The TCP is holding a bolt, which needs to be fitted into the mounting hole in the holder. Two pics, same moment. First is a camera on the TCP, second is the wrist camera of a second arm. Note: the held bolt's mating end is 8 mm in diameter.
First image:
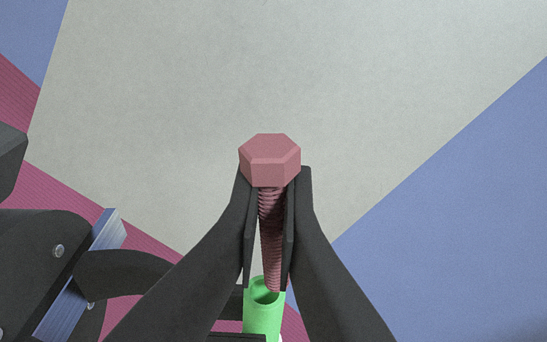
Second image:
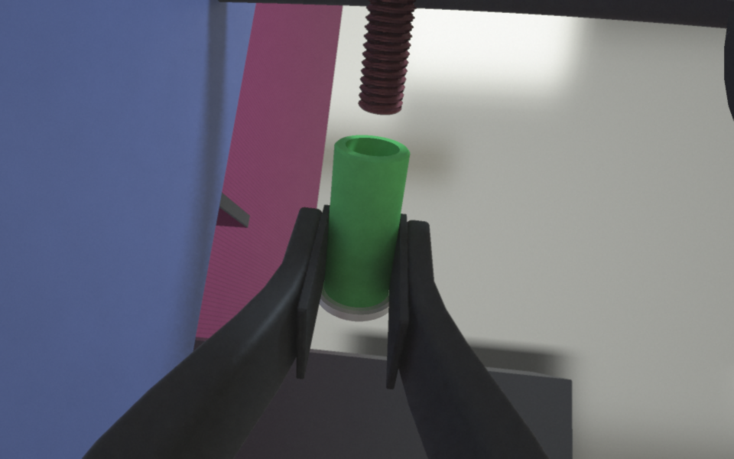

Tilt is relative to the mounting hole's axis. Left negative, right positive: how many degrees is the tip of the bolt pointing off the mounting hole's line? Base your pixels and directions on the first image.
7°
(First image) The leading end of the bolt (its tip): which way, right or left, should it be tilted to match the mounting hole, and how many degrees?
Left, 7°
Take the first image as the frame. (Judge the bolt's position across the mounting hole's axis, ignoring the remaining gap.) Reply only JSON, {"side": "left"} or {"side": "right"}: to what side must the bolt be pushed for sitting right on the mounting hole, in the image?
{"side": "left"}
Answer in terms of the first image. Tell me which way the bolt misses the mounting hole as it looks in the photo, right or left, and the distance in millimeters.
Right, 3.5 millimeters
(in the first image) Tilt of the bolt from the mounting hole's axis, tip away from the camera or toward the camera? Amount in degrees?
0 deg
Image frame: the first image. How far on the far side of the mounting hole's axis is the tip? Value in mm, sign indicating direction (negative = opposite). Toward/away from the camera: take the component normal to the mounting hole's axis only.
-0.5
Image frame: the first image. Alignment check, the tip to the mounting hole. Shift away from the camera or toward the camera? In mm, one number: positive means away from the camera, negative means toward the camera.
+0.5
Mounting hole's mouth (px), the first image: (264, 291)
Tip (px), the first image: (277, 281)
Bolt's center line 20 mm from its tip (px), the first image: (274, 235)
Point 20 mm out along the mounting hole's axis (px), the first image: (268, 249)
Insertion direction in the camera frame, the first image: [-0.07, 0.81, 0.59]
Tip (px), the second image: (379, 107)
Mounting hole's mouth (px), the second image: (372, 146)
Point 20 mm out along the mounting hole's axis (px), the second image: (386, 22)
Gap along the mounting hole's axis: 6.1 mm
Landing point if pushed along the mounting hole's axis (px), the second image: (376, 140)
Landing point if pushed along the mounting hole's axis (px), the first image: (275, 293)
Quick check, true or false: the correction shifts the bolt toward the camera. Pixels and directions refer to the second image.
True
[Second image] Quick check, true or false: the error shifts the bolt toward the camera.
False
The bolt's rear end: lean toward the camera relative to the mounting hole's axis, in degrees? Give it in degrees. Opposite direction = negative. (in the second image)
+7
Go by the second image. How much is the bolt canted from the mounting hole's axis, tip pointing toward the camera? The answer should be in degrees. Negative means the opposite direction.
-7
